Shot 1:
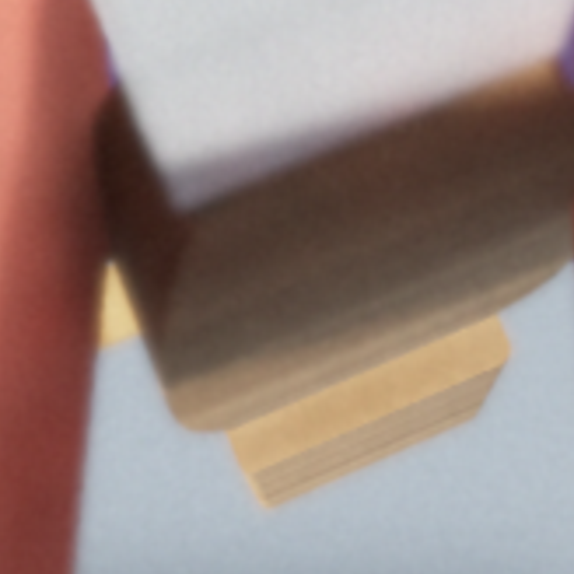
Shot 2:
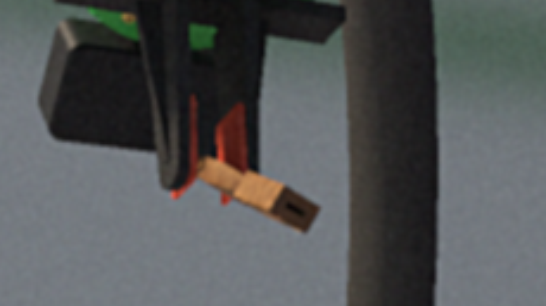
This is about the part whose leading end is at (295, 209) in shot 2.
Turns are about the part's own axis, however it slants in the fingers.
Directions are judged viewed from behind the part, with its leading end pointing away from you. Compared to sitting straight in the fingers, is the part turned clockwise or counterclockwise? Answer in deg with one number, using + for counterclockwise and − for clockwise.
23

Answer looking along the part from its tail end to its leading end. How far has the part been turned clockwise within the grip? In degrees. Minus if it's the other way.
-23

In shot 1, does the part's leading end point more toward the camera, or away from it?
away
